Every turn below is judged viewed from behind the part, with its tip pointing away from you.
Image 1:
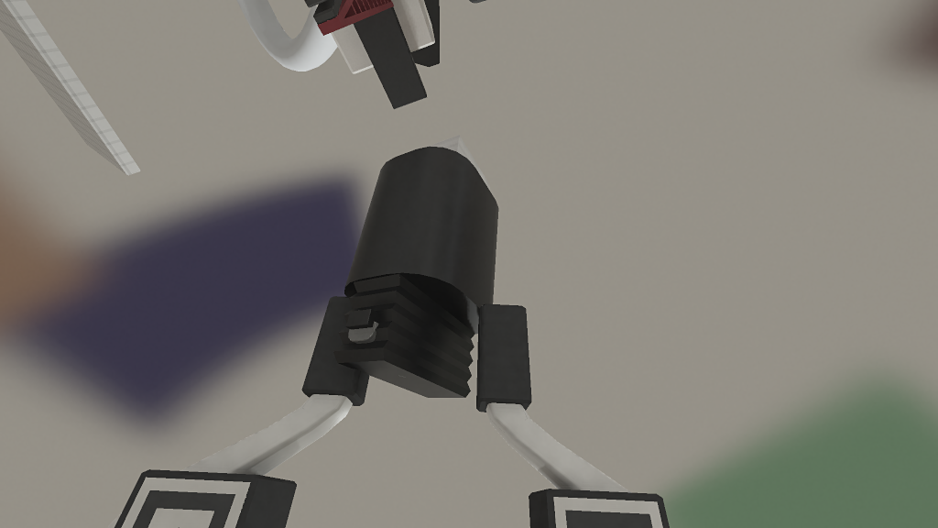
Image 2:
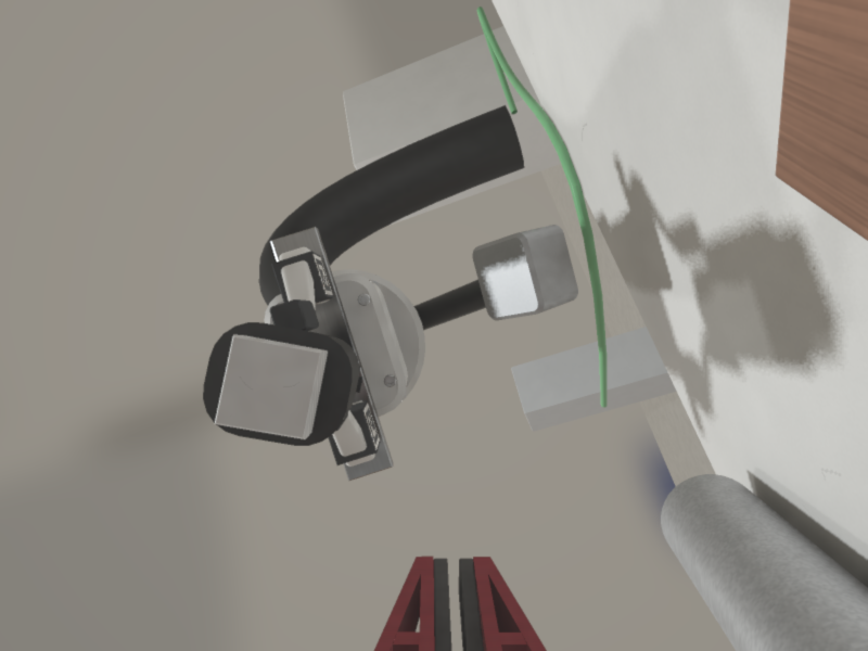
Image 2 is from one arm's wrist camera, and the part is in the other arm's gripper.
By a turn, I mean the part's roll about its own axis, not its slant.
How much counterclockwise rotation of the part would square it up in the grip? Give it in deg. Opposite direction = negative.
-28.6
